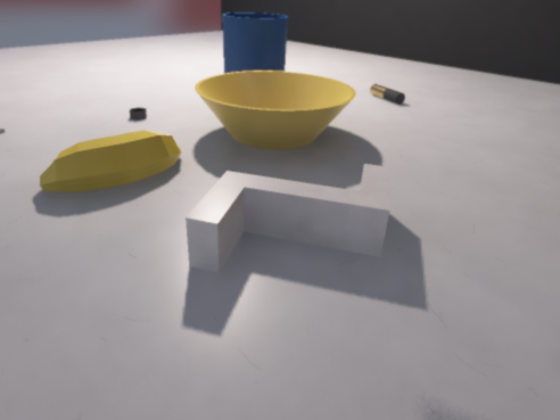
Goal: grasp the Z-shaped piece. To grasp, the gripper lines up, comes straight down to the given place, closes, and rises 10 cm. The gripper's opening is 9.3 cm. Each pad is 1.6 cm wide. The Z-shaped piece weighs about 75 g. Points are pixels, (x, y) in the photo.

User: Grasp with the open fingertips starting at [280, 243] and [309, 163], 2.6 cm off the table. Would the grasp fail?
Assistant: No.
